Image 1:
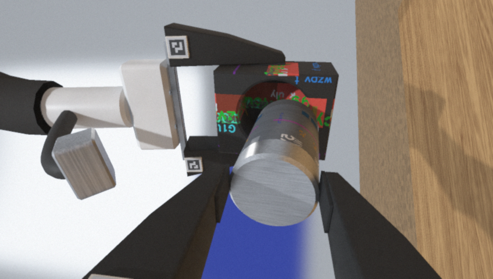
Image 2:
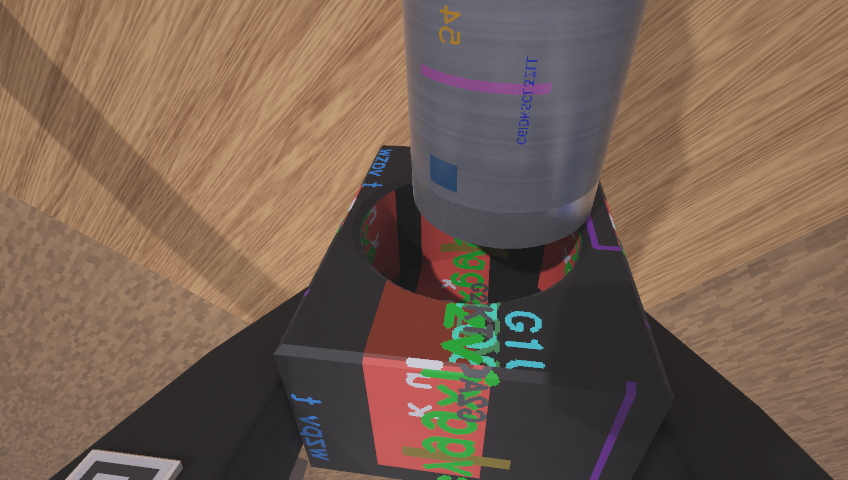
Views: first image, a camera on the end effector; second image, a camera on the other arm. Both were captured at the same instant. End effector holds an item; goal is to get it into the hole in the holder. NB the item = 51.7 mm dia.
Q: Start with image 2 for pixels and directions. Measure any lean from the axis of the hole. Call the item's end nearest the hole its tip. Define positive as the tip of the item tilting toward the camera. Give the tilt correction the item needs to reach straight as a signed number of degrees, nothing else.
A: 5
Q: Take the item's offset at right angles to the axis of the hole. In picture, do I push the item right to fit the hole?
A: No
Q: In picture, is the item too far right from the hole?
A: Yes
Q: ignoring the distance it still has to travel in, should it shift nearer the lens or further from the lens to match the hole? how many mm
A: nearer the lens, 11.8 mm
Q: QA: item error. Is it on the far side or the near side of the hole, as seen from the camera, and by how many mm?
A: Far side, 11.8 mm
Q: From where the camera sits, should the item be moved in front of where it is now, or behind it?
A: in front
